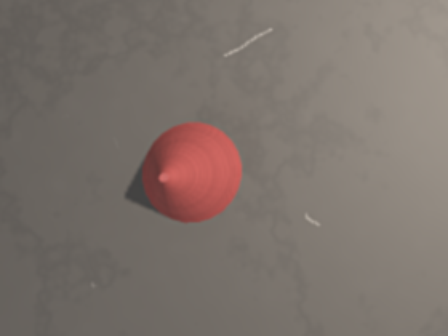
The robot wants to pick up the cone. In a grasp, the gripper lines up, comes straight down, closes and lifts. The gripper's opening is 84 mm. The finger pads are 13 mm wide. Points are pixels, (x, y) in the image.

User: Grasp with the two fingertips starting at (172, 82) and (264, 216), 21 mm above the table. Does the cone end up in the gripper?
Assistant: No
